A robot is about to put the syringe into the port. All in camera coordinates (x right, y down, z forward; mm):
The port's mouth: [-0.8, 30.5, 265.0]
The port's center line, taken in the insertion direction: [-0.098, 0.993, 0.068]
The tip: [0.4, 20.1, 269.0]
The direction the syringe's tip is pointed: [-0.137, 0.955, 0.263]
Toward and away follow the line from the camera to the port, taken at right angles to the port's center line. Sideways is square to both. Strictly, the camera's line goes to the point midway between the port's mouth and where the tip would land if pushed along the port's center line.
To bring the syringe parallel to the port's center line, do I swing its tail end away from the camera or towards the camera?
away
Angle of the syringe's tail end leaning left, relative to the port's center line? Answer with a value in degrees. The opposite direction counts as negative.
-2.5
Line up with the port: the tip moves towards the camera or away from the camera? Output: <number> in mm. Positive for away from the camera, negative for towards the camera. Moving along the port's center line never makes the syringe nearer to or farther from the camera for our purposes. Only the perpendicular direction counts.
-4.7
